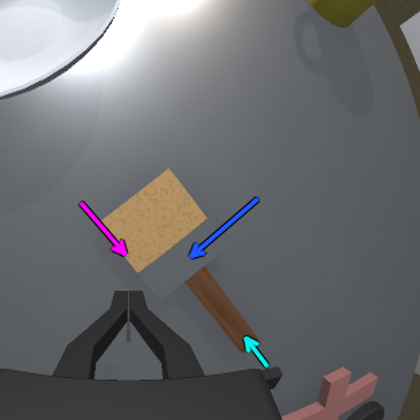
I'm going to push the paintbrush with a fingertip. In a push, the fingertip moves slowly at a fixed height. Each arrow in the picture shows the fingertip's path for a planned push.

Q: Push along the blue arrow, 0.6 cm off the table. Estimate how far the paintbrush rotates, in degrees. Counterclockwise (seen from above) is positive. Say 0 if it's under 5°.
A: 0
